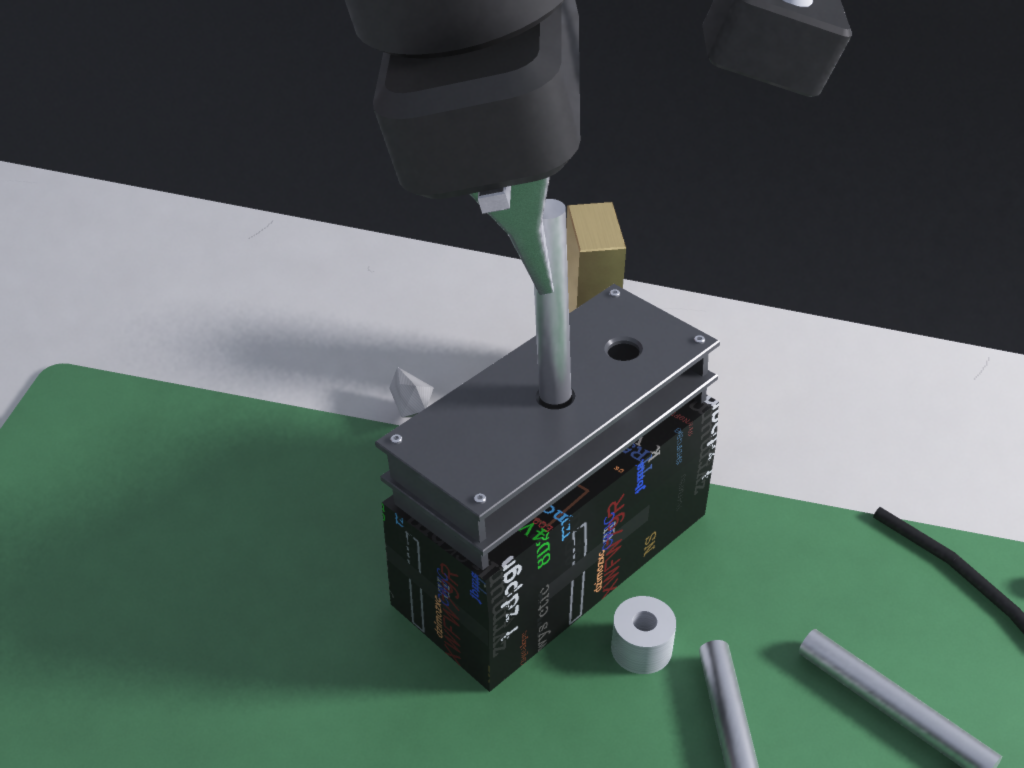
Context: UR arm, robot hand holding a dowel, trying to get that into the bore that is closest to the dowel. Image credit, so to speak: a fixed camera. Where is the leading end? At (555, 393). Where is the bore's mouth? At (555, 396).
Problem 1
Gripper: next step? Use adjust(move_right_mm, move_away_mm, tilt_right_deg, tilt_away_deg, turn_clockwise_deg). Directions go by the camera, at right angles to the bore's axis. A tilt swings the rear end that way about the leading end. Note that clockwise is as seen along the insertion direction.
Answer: adjust(0.0, 0.0, 0, 0, 0)
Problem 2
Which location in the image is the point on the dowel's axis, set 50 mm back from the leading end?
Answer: (550, 282)
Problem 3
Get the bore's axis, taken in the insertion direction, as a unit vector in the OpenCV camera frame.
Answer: [0.05, 0.76, 0.65]
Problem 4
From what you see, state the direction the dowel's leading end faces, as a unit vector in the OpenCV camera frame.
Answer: [0.05, 0.76, 0.65]
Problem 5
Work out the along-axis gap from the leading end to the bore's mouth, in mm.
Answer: 1.2 mm
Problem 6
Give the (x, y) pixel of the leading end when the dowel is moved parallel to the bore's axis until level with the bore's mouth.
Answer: (555, 396)
